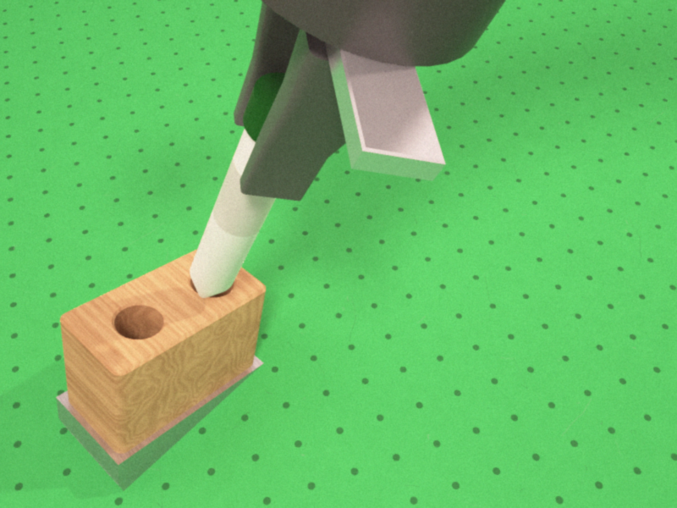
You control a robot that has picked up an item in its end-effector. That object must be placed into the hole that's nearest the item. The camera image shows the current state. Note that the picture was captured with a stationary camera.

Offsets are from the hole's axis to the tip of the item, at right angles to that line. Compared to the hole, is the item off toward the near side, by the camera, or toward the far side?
Toward the near side, 11.0 mm.
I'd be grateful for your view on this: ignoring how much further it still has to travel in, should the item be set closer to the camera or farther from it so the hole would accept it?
farther
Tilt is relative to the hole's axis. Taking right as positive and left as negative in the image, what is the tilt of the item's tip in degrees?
-10°
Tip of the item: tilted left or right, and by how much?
Left by 10°
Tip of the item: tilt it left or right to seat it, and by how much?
Right by 10°
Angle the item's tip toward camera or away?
toward
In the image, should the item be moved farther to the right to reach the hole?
Yes
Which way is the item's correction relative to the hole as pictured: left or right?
Right
